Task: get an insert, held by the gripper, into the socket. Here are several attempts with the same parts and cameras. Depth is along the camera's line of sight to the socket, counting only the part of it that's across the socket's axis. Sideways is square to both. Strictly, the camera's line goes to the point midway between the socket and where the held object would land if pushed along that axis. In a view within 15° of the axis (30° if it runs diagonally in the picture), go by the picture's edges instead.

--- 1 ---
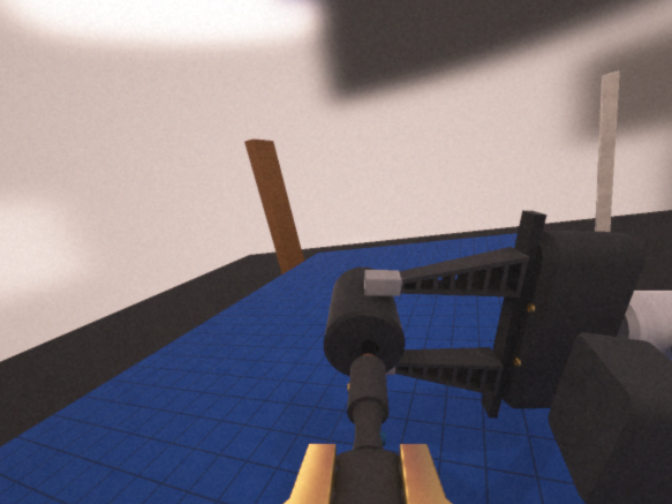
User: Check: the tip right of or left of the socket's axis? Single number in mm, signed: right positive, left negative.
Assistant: -1.5
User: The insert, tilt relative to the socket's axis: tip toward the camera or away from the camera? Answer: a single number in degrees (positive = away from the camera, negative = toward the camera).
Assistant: 0
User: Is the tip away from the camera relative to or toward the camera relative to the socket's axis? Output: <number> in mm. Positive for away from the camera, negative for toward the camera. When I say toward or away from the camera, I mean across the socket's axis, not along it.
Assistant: -3.1
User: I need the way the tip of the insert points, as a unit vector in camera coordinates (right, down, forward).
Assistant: [0.00, -0.34, 0.94]
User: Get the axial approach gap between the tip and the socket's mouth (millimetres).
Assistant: 2.0 mm

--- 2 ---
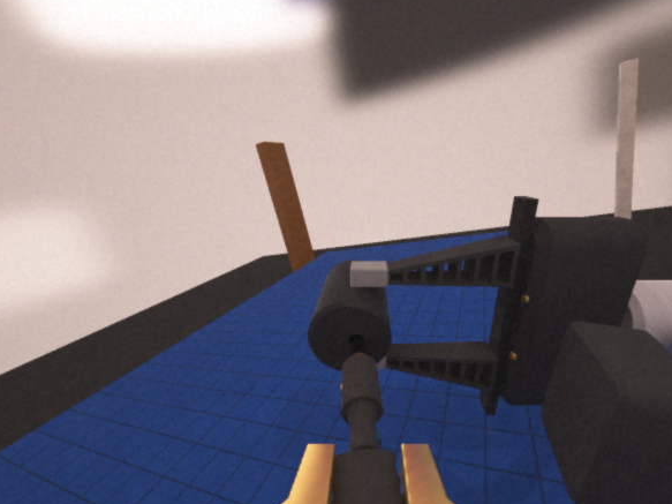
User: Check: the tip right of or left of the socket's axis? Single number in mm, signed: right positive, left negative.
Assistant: 1.2
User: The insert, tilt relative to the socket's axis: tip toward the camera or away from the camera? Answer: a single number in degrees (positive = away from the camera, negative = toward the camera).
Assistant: -1
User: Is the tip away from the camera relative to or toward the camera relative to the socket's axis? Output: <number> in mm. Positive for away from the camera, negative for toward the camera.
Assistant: 1.6
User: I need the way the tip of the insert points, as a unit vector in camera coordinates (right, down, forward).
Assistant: [-0.07, -0.36, 0.93]
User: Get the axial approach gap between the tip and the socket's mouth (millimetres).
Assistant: 0.4 mm

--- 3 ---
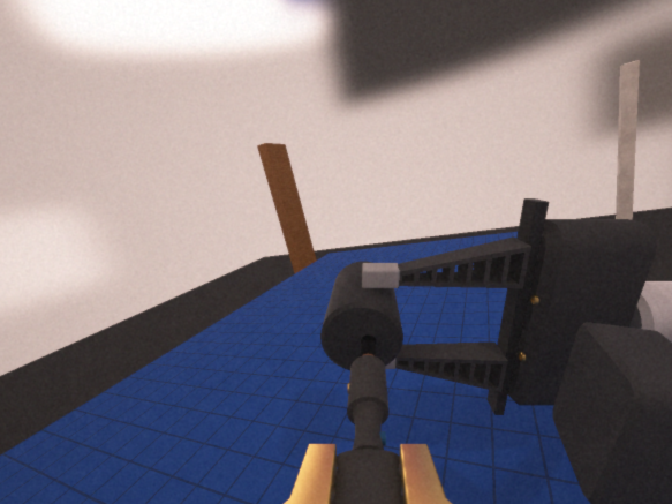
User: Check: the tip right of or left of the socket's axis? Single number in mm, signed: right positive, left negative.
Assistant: -0.3
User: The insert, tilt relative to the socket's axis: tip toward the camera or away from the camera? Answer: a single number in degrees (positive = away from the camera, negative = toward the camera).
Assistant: 0
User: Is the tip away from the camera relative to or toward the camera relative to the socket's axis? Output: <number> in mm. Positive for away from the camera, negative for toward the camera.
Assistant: 1.3
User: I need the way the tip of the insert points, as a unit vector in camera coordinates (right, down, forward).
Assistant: [0.00, -0.34, 0.94]
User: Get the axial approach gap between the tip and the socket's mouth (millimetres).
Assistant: 1.8 mm

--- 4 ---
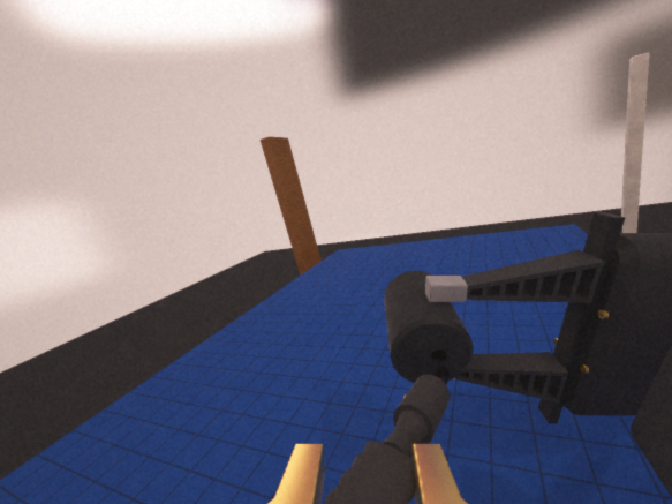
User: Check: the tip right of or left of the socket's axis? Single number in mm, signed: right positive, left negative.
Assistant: -1.0
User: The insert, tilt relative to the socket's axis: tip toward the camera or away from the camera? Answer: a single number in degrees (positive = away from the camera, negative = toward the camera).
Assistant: 22
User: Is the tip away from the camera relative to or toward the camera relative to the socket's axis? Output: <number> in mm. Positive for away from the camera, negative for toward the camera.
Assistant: 2.8
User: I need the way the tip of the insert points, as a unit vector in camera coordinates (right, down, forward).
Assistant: [0.50, -0.14, 0.85]
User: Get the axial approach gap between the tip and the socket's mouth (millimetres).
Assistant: 8.2 mm

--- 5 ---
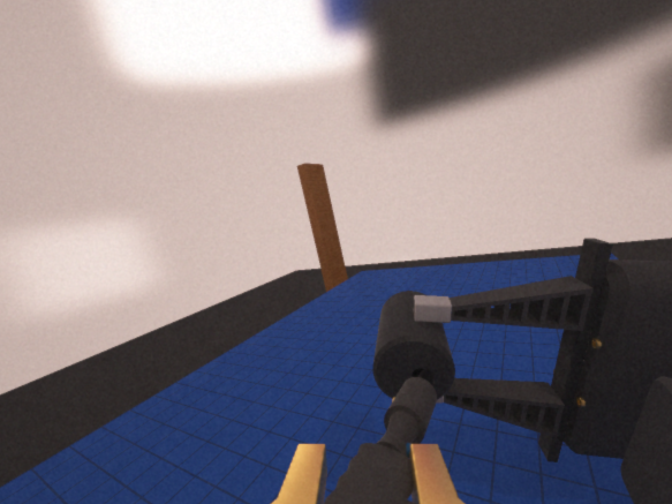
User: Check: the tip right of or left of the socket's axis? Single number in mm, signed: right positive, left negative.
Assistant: 3.4
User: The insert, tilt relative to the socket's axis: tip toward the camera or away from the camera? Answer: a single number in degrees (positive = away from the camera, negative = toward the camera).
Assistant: 13
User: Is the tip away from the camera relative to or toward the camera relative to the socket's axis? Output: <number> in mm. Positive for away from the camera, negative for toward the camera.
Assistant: -2.1
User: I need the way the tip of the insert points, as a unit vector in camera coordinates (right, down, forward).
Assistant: [0.41, -0.09, 0.91]
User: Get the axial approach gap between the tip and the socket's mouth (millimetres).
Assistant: 4.2 mm

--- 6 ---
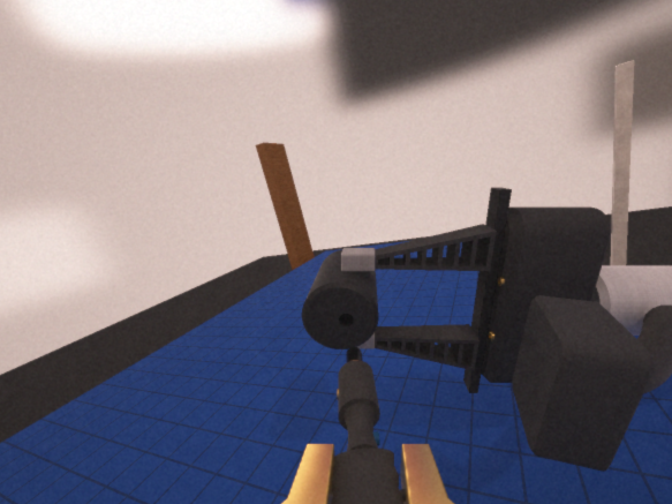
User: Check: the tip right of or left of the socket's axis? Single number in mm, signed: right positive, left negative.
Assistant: 5.6
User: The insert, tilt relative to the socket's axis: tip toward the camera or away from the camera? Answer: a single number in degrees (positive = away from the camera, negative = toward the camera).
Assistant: 4
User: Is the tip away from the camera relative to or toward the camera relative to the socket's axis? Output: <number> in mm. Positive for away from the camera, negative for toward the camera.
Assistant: 8.9
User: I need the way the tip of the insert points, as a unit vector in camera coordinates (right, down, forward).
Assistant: [-0.10, -0.27, 0.96]
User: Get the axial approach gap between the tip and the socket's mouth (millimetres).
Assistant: 14.9 mm

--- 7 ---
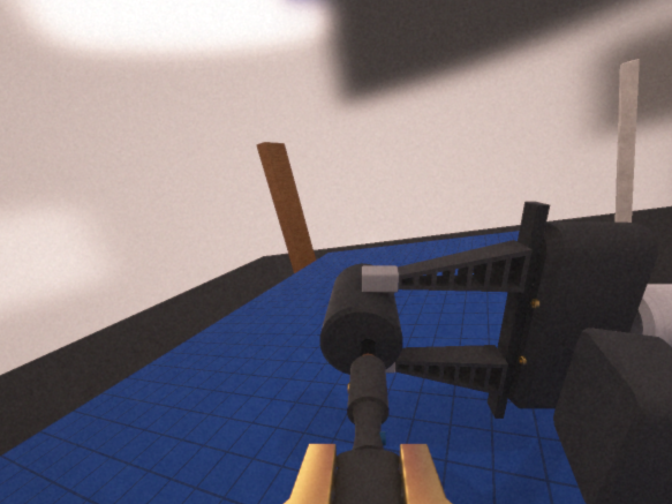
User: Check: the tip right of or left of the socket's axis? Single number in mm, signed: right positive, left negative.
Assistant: 0.0
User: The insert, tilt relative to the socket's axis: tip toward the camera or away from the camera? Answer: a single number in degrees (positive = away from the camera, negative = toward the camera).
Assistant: 0
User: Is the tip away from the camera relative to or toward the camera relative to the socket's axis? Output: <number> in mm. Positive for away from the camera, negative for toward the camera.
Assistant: 0.0
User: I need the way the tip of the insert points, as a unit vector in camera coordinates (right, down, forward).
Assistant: [0.00, -0.34, 0.94]
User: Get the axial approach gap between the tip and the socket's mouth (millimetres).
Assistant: 0.2 mm

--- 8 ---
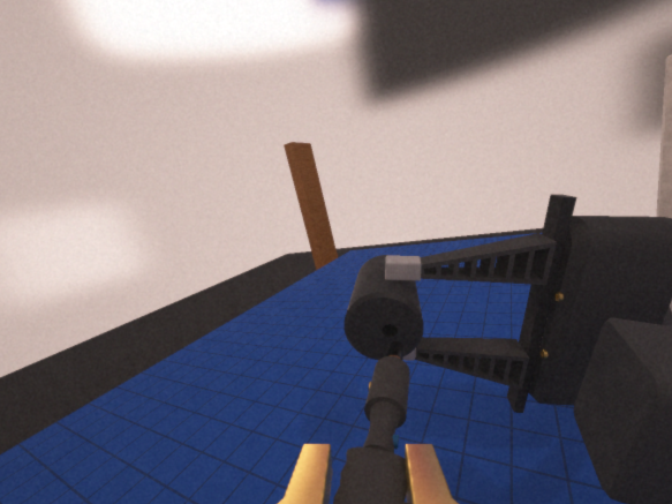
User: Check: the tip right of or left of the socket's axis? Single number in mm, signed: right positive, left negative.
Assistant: 3.1
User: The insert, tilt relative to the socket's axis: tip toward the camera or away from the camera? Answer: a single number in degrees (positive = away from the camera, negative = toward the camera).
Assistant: 0
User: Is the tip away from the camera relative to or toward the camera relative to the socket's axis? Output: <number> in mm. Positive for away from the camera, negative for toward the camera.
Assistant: 3.4
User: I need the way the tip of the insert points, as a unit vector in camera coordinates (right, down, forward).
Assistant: [0.20, -0.33, 0.92]
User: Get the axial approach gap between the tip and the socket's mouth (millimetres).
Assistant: 8.7 mm
